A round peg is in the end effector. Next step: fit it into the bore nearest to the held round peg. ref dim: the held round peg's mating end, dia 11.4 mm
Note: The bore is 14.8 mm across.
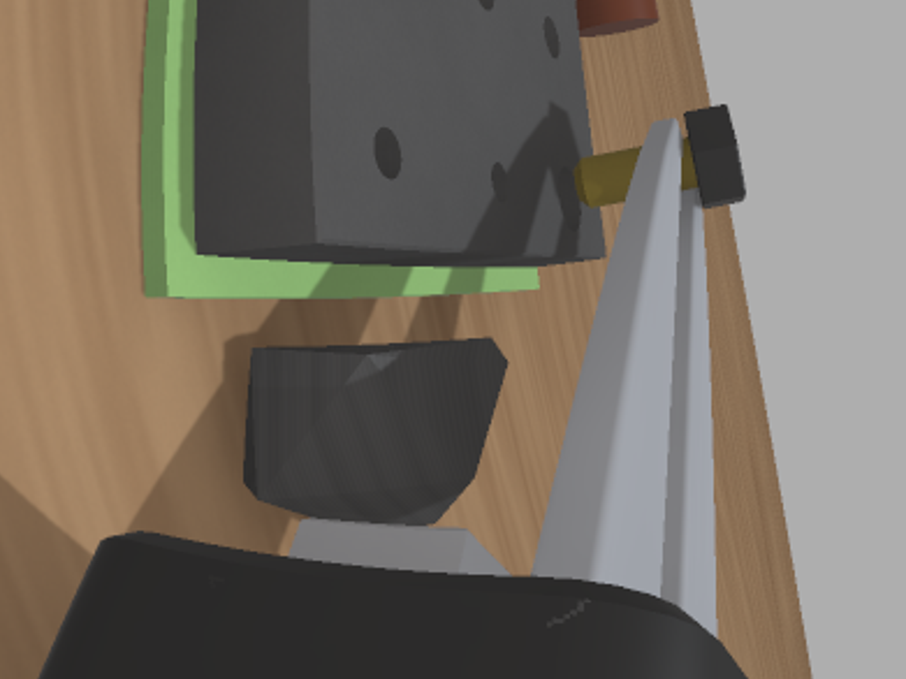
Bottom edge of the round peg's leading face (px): x=580, y=201
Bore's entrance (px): x=570, y=199
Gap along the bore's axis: 4 mm
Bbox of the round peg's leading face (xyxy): [573, 168, 581, 201]
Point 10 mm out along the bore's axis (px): x=611, y=192
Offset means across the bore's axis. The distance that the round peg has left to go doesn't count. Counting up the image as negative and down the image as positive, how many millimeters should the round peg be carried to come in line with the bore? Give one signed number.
+3 mm
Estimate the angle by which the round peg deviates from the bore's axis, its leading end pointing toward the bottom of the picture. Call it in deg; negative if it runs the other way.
1
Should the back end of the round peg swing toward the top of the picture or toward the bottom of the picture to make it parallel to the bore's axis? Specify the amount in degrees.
Down, 1°
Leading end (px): x=577, y=184
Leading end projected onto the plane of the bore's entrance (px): x=562, y=187
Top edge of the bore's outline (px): x=564, y=167
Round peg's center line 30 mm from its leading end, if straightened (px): x=710, y=162
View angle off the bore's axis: 72°
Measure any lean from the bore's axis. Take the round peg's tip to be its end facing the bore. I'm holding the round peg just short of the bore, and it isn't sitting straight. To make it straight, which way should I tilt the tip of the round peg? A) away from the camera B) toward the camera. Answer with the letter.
A
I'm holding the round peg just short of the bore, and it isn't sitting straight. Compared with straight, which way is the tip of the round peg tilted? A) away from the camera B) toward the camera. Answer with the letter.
B
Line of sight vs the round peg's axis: 82°
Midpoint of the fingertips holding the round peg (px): x=677, y=159
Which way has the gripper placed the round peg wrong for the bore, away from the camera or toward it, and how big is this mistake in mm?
Toward the camera, 4 mm.
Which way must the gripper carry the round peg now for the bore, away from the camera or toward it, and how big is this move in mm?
Away from the camera, 4 mm.
